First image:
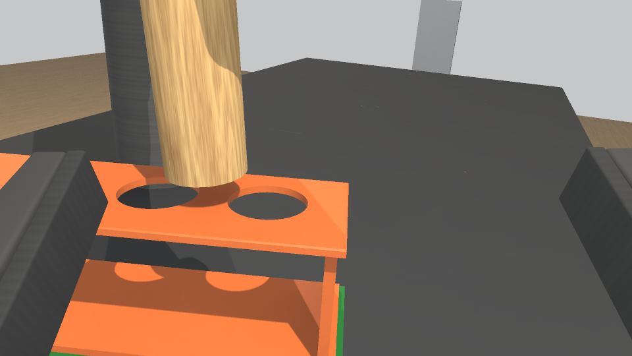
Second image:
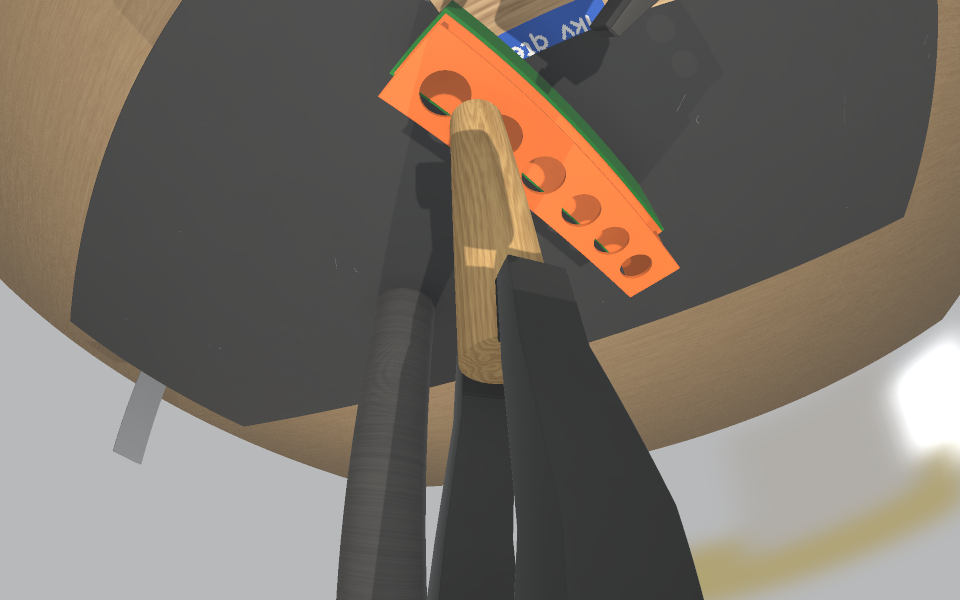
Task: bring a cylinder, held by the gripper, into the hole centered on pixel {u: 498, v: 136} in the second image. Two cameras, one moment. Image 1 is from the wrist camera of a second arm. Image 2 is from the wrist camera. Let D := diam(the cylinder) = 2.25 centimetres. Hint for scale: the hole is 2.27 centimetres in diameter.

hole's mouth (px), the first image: x=158, y=191
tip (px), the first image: x=206, y=170
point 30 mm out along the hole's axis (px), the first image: x=151, y=87
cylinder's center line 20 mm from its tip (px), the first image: x=199, y=99
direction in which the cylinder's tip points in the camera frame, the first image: [0.01, 0.92, 0.39]
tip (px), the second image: x=476, y=122
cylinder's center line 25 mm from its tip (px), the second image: x=480, y=150
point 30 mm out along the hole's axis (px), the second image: x=502, y=168
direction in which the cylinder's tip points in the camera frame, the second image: [-0.06, -0.79, 0.61]
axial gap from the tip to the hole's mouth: 8.1 mm
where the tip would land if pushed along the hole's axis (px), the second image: x=476, y=115
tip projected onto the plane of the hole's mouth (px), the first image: x=207, y=197

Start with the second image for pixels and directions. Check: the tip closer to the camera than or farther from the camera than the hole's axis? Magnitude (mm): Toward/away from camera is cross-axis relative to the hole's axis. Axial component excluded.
11.3 mm closer

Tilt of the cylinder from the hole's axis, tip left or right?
left

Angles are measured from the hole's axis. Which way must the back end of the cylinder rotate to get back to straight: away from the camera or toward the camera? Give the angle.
Toward the camera, 2°

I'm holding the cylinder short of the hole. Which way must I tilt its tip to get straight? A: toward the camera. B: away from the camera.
B

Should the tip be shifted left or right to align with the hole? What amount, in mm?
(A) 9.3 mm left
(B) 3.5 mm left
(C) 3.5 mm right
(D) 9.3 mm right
D

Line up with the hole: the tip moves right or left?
right

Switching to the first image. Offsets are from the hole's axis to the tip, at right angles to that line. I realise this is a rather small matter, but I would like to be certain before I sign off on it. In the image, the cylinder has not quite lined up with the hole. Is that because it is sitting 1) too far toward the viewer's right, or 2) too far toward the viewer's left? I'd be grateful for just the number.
1

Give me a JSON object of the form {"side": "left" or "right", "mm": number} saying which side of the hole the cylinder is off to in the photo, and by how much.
{"side": "right", "mm": 13.4}
